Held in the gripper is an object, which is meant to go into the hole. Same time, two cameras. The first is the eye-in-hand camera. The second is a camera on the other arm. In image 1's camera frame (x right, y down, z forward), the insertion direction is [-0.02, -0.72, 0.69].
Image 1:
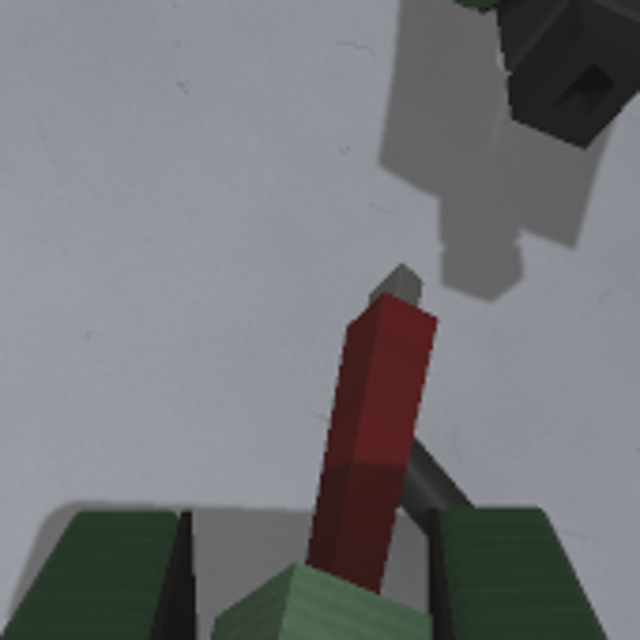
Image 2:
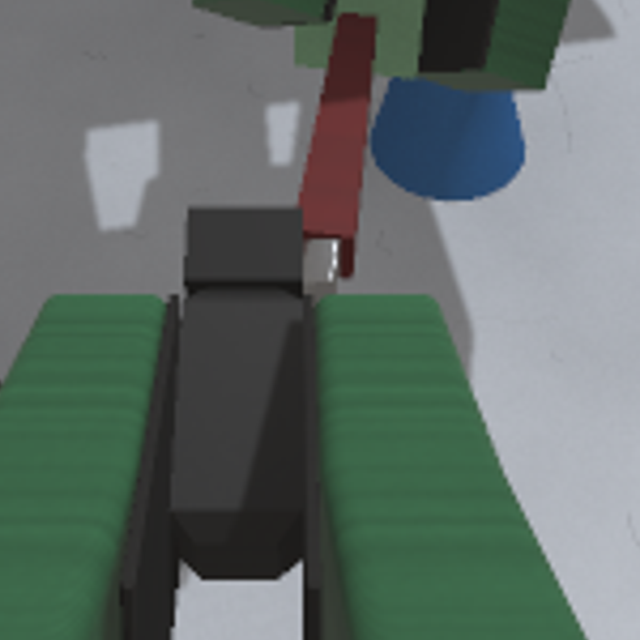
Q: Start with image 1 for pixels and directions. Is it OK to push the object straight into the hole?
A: No. Swing the object's rear end 10° right, pivoting on its tip. Shift the object 21 mm right and 17 mm towards the camera. Then slide it straight in.
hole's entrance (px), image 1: [585, 94]
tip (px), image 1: [399, 284]
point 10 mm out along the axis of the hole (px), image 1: [600, 167]
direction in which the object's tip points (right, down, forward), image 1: [0.16, -0.73, 0.67]
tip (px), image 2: [316, 297]
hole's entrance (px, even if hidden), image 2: [246, 244]
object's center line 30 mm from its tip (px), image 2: [351, 69]
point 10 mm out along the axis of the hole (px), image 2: [249, 137]
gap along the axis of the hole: 7 mm
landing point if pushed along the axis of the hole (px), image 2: [316, 368]
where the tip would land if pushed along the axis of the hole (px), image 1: [397, 232]
